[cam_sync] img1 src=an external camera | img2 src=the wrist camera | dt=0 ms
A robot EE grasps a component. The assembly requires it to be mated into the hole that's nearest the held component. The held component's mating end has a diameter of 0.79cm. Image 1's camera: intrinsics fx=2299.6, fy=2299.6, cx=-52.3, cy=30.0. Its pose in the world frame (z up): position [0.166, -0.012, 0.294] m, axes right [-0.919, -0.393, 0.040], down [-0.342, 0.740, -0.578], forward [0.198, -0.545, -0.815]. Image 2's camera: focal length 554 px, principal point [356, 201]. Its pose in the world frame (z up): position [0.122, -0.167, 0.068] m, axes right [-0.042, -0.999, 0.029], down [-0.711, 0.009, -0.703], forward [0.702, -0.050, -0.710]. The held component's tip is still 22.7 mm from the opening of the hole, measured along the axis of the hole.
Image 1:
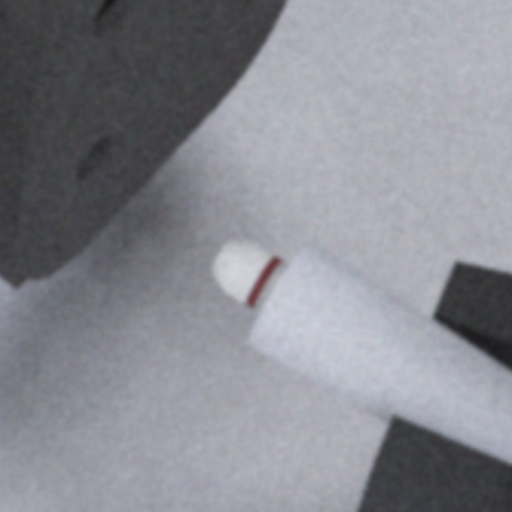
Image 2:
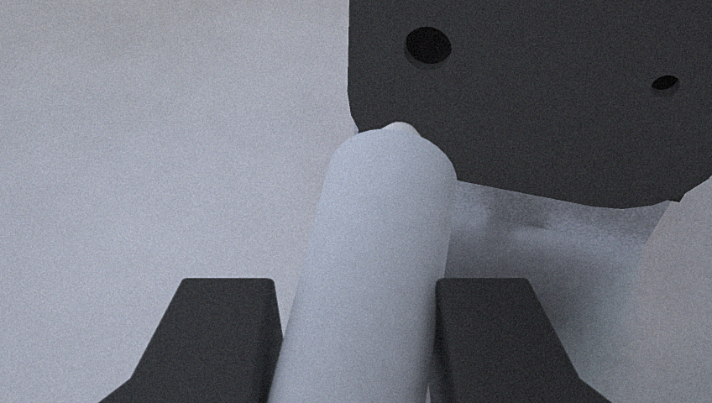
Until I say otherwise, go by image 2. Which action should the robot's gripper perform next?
Tilt the component's rear end 3.9° left, pivoting on its tip. Move the component 1.4 mm closer to the camera. Then slide it straight in.
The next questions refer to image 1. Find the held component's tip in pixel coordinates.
[221, 256]
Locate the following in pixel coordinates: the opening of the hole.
[93, 158]
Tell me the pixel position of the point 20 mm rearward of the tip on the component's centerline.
[346, 333]
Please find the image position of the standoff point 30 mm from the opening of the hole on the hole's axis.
[266, 281]
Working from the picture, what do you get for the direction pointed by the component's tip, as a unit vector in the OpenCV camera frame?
[-0.81, -0.49, 0.32]
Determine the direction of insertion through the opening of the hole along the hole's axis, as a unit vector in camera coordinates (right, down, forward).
[-0.76, -0.54, 0.35]
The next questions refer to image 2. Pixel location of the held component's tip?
[400, 136]
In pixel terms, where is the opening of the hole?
[427, 49]
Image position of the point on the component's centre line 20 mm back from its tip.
[379, 239]
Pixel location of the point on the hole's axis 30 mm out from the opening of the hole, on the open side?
[390, 161]
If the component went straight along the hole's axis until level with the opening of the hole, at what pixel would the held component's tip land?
[426, 56]
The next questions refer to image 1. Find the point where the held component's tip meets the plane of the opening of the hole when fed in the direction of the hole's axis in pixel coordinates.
[92, 163]
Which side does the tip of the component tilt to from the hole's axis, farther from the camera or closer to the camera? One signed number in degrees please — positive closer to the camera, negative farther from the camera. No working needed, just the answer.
1.3
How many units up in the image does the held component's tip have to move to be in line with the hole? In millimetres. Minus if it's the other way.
0.7
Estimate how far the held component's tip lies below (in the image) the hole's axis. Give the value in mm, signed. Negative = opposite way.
0.7
